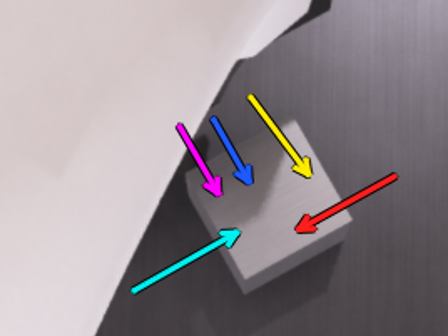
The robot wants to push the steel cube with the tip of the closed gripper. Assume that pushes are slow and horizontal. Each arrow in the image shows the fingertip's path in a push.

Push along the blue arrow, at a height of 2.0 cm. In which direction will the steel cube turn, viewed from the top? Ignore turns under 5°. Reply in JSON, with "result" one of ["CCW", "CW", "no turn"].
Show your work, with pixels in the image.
The push goes from [213, 119] to [249, 181].
In the image, it goes mostly down.
The center of mass is at [267, 207].
The push's line passes through the center of mass.
Pushing down, through the center of mass, slides it with almost no turn.
Answer: {"result": "no turn"}
